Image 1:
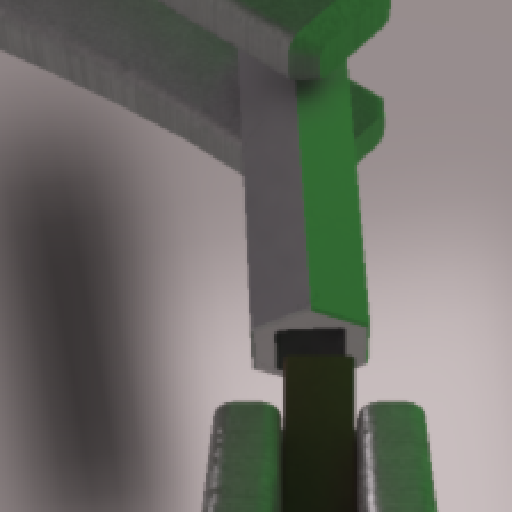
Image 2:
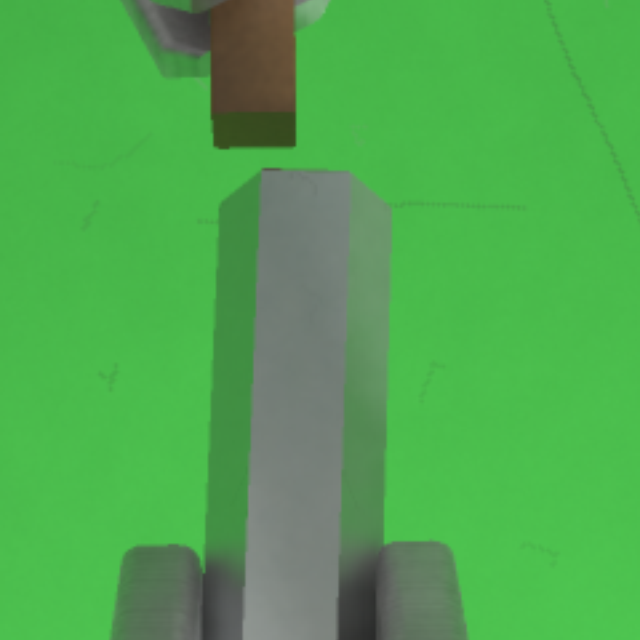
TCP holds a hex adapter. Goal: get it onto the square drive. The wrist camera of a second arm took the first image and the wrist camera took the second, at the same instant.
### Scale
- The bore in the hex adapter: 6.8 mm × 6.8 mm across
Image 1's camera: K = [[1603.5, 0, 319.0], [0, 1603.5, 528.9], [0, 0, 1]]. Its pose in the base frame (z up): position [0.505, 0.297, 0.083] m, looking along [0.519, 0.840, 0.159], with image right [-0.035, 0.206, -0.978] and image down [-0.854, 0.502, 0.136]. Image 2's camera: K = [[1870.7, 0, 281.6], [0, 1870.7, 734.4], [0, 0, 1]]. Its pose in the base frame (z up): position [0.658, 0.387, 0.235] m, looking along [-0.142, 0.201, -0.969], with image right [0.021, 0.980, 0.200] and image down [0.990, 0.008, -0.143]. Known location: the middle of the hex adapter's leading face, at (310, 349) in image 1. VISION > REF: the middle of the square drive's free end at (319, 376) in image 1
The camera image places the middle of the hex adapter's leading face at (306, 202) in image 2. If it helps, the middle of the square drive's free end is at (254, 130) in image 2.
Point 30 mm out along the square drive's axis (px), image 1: (319, 135)
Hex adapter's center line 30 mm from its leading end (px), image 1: (294, 109)
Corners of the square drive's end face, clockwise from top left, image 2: (210, 112), (296, 111), (296, 147), (214, 148)
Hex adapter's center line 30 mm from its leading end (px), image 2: (292, 592)
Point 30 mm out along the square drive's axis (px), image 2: (259, 520)
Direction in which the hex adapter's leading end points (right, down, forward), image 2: [0.04, -0.99, 0.16]
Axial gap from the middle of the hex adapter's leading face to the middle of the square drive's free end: 6 mm
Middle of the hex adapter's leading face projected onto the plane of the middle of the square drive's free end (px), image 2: (304, 125)
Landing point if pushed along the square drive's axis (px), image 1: (310, 401)

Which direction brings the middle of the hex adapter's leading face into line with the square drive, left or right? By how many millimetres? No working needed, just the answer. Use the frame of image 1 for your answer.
Right, 1 mm

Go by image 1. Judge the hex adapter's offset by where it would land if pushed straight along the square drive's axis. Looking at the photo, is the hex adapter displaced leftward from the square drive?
Yes

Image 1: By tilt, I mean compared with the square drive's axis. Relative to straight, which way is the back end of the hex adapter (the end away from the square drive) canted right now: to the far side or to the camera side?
Camera side

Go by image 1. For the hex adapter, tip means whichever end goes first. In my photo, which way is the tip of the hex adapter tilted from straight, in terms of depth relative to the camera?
Away from the camera

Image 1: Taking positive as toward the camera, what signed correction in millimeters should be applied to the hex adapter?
+4 mm

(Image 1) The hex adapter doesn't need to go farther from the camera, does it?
No, it doesn't.

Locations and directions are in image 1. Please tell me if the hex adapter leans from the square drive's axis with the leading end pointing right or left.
Right

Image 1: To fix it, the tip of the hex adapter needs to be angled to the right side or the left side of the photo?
It needs to be angled to the left side.
